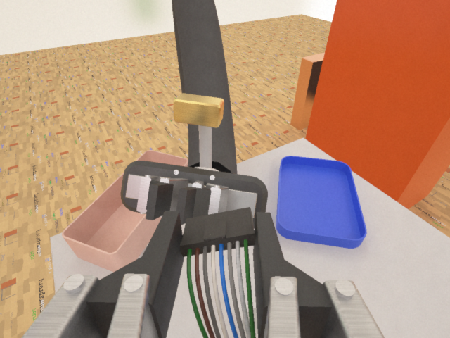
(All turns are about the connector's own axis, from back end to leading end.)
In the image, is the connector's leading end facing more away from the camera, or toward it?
Away
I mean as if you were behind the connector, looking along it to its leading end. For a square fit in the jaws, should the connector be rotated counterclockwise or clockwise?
Clockwise
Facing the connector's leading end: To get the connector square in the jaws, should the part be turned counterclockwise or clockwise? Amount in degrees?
14° counterclockwise
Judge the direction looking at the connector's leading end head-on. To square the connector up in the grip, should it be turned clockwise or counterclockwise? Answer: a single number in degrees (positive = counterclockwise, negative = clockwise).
14
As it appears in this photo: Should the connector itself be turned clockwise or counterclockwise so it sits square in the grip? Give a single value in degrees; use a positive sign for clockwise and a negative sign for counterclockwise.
14
